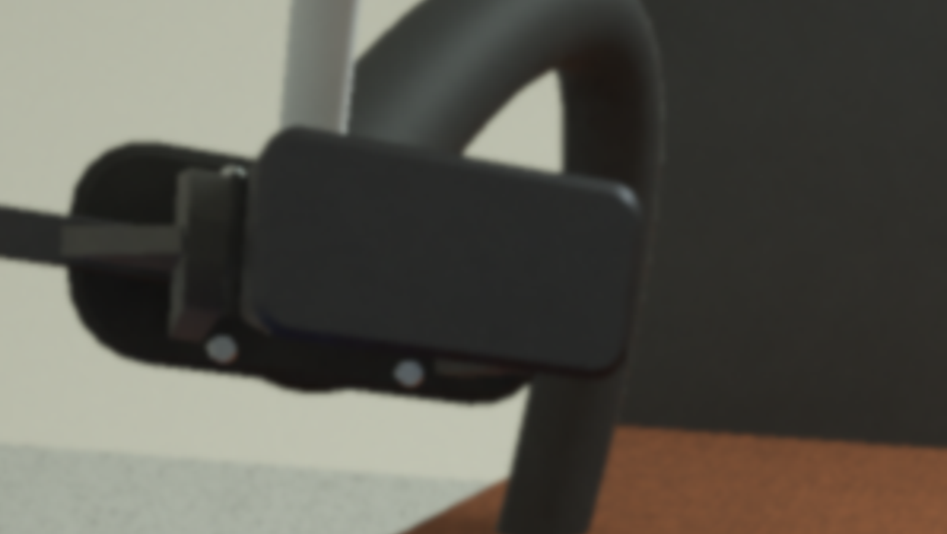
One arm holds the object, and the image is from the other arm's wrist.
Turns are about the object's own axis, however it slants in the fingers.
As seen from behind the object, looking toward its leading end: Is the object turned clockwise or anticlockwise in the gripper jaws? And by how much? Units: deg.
0.0 degrees
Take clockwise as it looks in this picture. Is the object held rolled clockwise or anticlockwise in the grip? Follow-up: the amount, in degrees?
0.0 degrees
